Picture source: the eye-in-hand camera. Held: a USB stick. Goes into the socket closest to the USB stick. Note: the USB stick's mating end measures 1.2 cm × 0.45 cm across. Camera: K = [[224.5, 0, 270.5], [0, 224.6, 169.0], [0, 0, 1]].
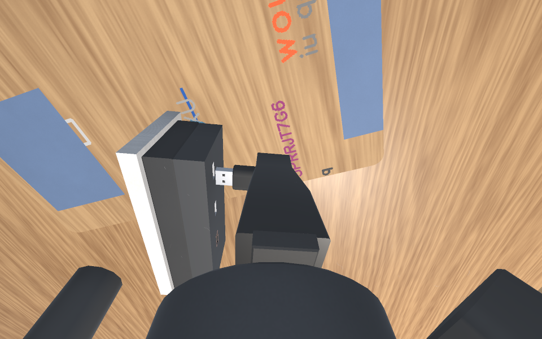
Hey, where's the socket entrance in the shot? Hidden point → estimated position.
(213, 171)
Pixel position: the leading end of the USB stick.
(216, 175)
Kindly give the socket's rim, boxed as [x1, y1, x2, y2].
[212, 161, 214, 180]
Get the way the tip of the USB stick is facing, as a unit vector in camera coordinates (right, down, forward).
[-1.00, -0.08, -0.05]
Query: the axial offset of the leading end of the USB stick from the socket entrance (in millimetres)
1.9 mm
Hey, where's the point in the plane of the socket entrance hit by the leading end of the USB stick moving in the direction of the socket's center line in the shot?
(213, 175)
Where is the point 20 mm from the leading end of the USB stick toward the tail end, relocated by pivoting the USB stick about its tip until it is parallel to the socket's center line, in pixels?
(244, 178)
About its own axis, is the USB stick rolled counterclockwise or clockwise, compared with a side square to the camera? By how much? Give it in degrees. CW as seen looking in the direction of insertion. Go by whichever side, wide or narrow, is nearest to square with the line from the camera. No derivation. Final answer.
counterclockwise, 35.2 degrees
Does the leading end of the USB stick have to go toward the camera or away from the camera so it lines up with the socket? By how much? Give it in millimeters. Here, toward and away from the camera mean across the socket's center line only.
Can't tell exactly from this view: somewhere between 8.0 mm toward and 6.0 mm away. A closer look or another angle would help.
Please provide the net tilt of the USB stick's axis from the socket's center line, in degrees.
0.2 degrees
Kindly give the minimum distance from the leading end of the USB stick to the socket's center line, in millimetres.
3.2 mm
